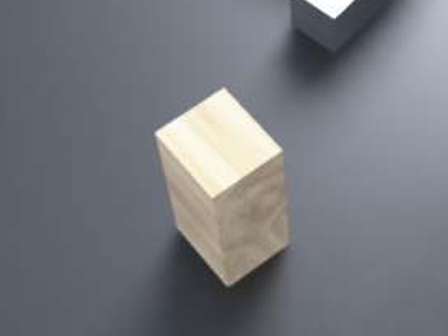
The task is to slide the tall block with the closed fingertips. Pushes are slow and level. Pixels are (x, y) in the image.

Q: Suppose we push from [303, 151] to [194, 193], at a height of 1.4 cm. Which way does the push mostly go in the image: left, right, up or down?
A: left

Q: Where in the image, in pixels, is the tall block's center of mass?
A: [226, 191]

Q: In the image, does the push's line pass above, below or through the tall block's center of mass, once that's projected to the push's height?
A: Above it

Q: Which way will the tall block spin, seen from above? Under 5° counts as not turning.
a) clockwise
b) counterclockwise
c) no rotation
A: b
